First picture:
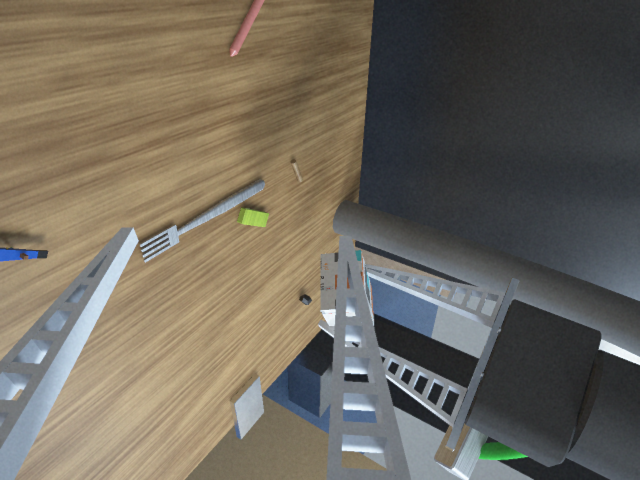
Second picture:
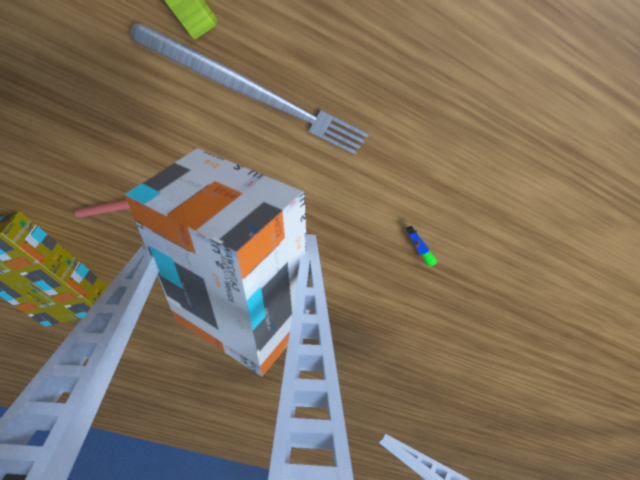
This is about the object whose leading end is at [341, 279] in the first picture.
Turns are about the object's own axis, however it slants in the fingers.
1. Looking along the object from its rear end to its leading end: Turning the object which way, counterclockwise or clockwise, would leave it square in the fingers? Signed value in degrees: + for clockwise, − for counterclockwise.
-30
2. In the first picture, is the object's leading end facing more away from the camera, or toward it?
Toward
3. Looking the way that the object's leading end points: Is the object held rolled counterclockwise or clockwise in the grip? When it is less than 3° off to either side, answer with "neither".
Clockwise
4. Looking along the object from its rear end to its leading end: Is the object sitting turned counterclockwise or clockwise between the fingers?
Clockwise
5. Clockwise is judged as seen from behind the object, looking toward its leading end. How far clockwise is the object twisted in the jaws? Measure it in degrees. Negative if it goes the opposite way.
30
